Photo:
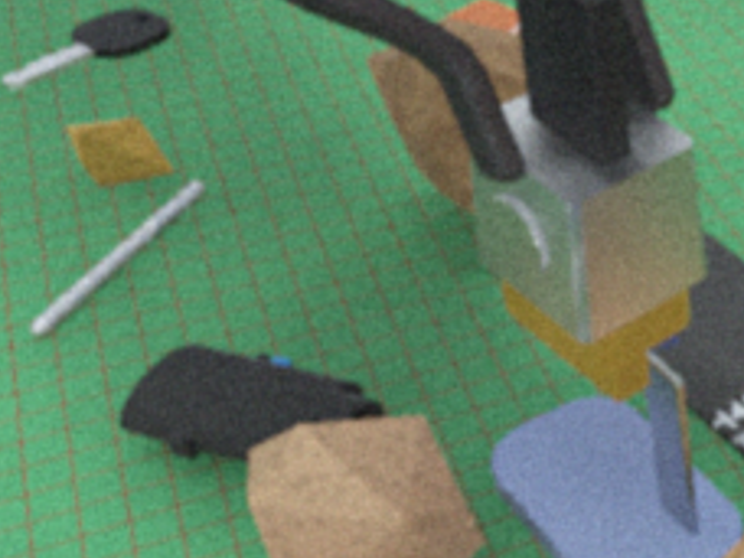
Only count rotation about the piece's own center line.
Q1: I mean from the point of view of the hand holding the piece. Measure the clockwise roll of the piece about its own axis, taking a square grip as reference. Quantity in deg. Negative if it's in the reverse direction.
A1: 0
